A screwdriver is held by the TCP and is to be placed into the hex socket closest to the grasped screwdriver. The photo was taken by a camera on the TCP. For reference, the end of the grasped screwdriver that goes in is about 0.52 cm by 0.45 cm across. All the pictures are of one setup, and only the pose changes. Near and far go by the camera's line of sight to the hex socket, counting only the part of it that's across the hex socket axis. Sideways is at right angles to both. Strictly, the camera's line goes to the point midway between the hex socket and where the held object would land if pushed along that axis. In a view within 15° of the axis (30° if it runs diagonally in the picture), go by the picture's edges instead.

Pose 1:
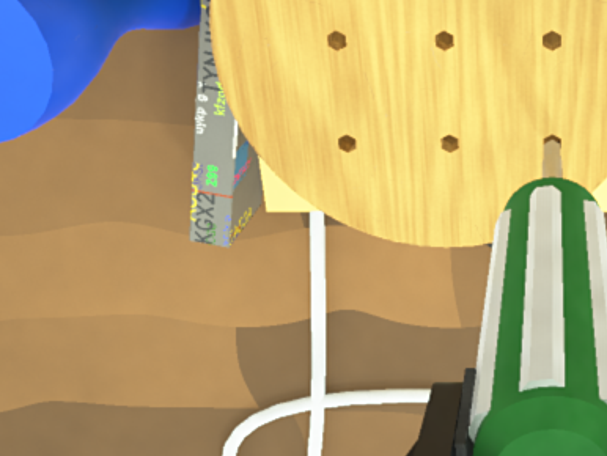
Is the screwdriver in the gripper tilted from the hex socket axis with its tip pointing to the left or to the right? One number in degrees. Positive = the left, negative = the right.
0

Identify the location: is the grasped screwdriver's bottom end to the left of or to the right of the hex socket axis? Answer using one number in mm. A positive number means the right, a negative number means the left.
0.0

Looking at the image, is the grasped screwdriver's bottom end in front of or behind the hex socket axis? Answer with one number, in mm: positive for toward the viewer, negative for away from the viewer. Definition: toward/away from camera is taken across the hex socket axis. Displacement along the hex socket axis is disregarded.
0.0

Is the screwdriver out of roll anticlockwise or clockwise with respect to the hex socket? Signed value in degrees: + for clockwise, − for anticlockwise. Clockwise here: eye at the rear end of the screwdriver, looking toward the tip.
0
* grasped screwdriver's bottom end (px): [552, 148]

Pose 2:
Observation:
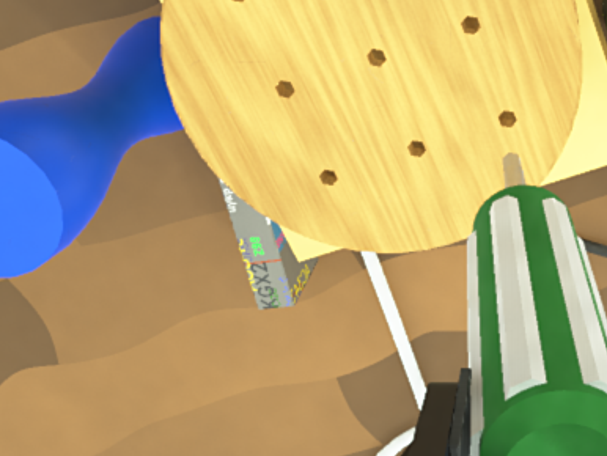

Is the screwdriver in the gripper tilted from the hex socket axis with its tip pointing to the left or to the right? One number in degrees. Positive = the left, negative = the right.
6

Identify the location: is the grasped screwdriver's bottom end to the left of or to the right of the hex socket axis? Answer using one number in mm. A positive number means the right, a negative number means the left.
2.6

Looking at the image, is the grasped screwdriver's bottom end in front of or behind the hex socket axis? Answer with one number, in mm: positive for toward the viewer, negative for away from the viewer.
-5.7

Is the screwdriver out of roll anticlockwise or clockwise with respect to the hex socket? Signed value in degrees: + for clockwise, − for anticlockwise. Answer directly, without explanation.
3
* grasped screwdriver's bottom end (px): [511, 160]

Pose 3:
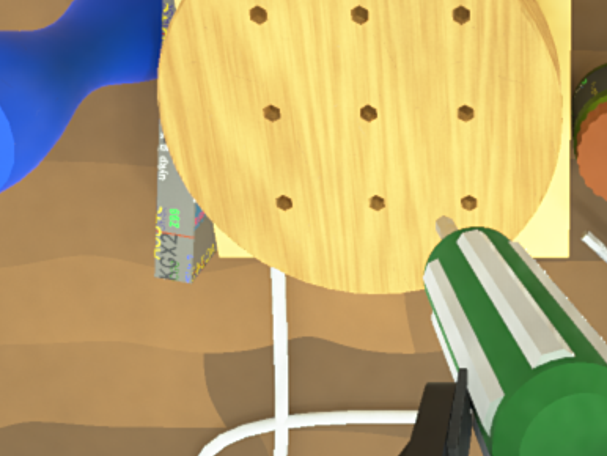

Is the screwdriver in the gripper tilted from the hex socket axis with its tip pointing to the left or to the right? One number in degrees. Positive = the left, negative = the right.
13

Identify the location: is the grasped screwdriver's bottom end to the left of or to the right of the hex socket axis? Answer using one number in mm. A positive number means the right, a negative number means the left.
-5.7

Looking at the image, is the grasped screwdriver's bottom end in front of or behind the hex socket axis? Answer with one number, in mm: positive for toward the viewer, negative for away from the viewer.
4.6

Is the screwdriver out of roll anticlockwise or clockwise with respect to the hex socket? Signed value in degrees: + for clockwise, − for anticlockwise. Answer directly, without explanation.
0
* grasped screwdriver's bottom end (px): [443, 224]

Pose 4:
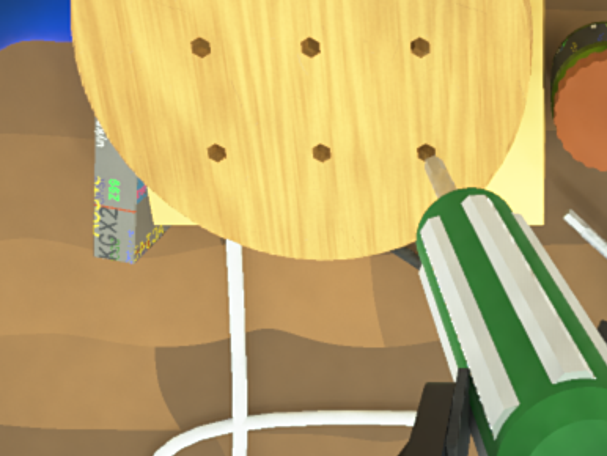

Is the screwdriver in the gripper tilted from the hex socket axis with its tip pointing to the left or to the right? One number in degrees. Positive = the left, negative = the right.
16

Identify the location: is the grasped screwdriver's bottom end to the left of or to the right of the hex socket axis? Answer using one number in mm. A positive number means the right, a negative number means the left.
2.7

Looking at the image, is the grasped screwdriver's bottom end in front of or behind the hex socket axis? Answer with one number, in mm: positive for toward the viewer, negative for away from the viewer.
-1.2

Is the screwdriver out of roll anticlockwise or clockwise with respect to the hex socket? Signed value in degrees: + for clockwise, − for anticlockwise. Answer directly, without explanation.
12
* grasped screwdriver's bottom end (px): [433, 164]
